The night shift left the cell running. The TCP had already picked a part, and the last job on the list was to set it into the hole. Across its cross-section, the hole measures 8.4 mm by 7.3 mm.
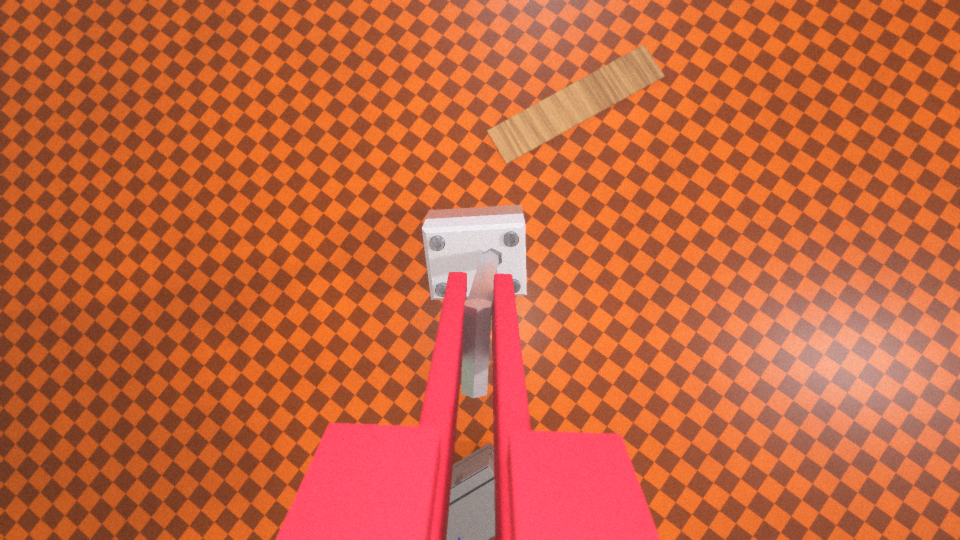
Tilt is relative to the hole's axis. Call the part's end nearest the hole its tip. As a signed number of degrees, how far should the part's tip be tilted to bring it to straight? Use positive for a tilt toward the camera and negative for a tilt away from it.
+9°
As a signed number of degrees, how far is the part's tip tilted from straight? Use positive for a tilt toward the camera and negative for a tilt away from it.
-9°
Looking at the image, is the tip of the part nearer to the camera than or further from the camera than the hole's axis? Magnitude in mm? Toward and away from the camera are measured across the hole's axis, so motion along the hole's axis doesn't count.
nearer, 0.6 mm
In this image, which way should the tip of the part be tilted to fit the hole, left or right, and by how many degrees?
Left, 3 degrees
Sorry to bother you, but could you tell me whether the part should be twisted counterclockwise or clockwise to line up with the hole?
Counterclockwise
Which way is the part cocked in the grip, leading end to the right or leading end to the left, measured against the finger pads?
right
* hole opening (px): [492, 258]
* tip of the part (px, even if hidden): [489, 259]
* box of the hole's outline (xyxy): [482, 248, 501, 267]
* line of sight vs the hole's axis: 23 degrees
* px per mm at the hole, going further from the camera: 2.4
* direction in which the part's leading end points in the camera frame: [0.07, -0.27, 0.96]
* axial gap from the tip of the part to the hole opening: 3.0 mm
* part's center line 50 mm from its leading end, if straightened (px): [490, 334]
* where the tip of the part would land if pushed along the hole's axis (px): [489, 256]
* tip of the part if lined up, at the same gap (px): [492, 261]
